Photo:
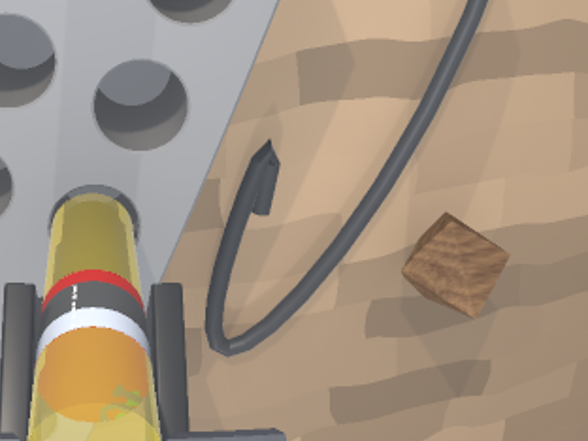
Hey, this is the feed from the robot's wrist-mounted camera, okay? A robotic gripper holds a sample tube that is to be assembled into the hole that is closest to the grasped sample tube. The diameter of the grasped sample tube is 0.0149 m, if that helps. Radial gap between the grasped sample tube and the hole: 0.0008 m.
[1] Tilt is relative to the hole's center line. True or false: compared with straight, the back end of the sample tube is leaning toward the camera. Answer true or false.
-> true
